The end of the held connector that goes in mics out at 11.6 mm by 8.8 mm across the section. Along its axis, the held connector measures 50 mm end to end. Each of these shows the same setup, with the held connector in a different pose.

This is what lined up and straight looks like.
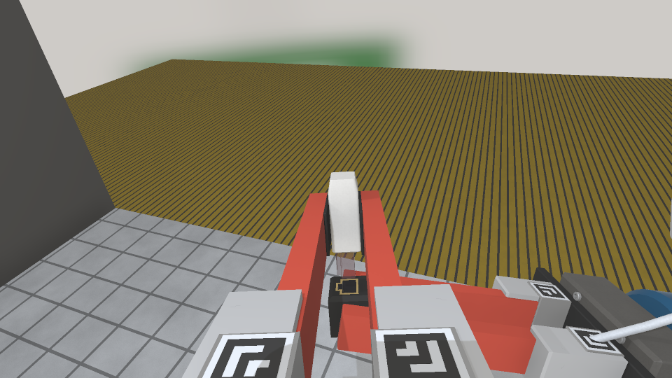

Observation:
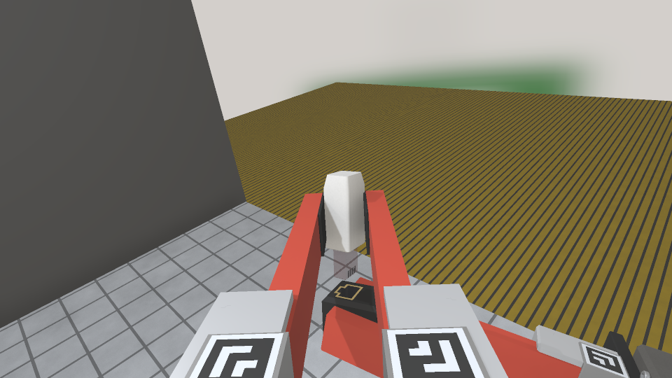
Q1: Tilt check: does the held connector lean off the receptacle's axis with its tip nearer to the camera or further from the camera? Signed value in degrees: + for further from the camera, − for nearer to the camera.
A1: -1
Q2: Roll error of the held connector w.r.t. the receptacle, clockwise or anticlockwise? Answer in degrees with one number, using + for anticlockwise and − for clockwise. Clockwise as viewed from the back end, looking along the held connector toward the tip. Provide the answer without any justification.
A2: -7
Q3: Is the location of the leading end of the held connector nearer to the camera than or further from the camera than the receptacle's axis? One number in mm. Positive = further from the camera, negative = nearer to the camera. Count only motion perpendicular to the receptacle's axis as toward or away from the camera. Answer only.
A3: 0
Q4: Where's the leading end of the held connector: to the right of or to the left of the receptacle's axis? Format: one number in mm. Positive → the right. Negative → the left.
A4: -2
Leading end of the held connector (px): (346, 274)
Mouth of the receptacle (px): (349, 291)
